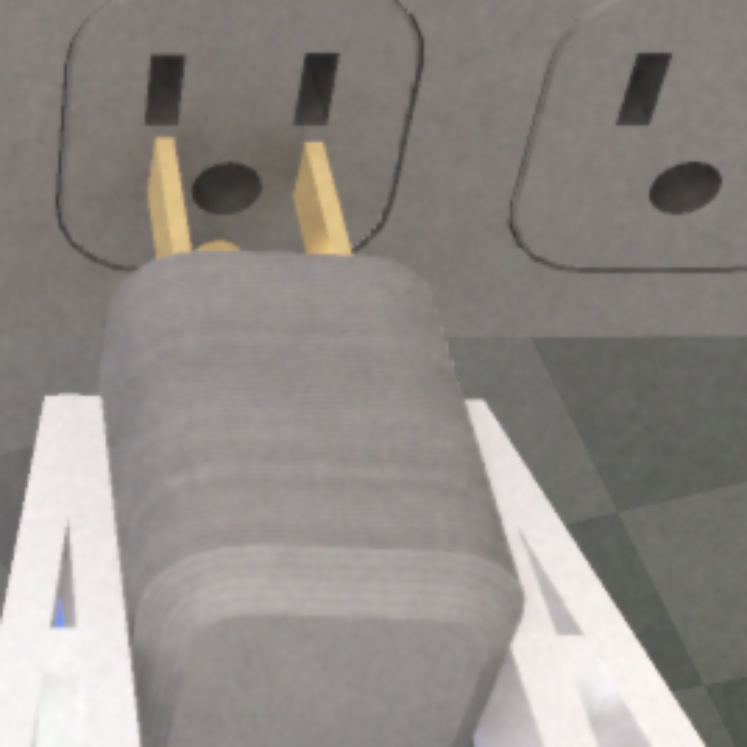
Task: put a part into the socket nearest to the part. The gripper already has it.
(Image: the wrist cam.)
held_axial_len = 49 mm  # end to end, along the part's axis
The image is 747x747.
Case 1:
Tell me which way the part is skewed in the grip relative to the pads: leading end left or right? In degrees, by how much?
0°
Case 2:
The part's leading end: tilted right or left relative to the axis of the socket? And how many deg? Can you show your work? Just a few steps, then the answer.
Leading end at (225,208)
30 mm back along its center line: (276,482)
If it were straight, that would be at (283,477)
The difference has a component of 7.5 px left
At about 13.62 px/mm, that's 7.5 / 13.62 = 0.6 mm
Its rear end leans asin(0.6 / 30) = 1° that way, so its leading end points right
So: Right, 1°
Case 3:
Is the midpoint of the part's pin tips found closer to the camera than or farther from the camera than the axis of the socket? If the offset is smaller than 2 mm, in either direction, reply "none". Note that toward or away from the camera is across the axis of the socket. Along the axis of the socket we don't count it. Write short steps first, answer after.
Leading end at (225,208), socket at (233,137)
Gap along the axis ≈ 0.7 mm
Pushed straight in, it lands at (223,203)
Its miss has a component of 62.5 px farther from the camera
Scale that way ≈ 8.63 px/mm
Offset = 62.5 / 8.63 = 7.2 mm
So: Farther
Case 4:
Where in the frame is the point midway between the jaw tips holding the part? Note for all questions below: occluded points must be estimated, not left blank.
(257,428)
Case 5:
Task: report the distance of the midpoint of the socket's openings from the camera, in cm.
15.3 cm
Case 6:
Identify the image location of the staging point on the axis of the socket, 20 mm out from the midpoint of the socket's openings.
(272,303)
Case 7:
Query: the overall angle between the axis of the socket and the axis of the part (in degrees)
1°
